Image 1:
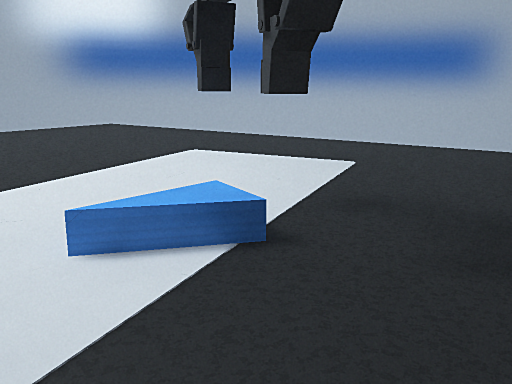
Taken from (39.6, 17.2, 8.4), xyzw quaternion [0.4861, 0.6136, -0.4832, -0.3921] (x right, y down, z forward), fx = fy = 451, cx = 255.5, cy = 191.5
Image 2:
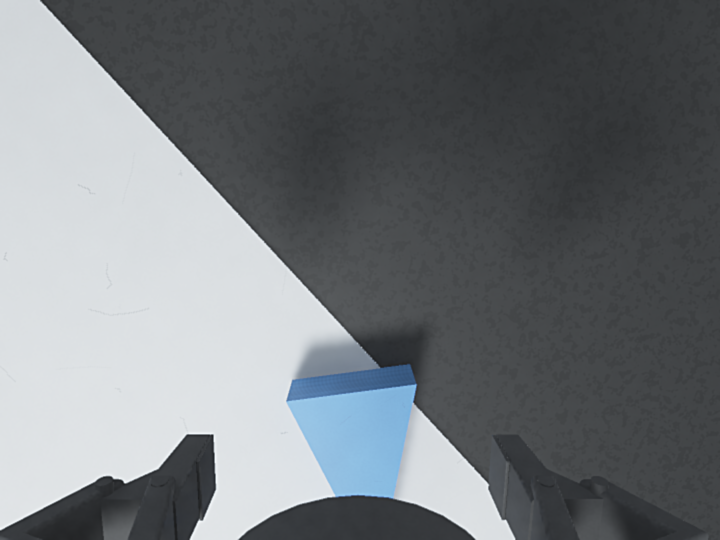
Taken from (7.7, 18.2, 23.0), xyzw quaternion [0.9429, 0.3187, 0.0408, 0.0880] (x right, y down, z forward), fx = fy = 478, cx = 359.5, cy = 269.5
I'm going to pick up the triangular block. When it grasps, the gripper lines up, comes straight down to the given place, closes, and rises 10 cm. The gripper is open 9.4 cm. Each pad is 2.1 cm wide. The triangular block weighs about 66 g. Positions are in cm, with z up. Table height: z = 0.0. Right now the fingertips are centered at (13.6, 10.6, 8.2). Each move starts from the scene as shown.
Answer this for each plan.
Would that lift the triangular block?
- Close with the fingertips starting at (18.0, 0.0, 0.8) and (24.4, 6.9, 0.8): Yes.
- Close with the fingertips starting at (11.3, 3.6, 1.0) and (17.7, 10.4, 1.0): Yes.
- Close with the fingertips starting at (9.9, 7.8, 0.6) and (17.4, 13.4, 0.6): Yes.
